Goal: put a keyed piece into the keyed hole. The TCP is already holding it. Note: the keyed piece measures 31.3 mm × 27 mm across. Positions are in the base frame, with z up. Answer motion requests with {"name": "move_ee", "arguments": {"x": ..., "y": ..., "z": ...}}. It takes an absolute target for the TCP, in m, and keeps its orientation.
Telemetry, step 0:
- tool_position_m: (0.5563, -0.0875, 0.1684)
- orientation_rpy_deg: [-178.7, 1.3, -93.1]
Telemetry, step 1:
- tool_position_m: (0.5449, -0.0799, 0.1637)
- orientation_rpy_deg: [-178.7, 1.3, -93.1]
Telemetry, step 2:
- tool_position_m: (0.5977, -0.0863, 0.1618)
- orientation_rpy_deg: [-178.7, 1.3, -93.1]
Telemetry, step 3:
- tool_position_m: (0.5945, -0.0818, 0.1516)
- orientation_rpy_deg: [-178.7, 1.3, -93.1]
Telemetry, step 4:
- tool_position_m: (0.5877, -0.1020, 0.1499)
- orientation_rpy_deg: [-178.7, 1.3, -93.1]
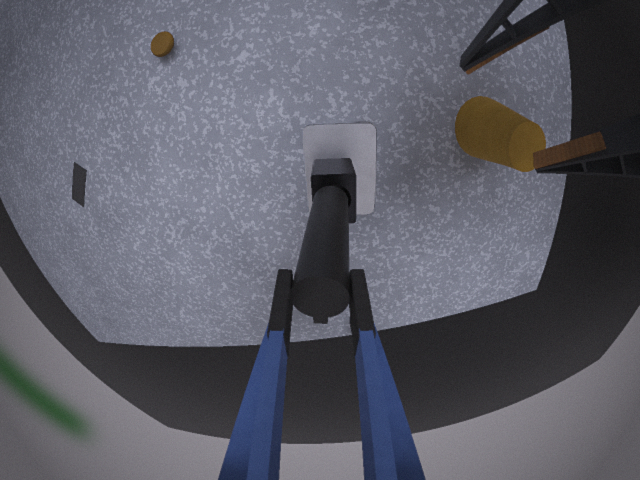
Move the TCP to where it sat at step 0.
{"name": "move_ee", "arguments": {"x": 0.5563, "y": -0.0875, "z": 0.1684}}

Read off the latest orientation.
[-178.7, 1.3, -93.1]
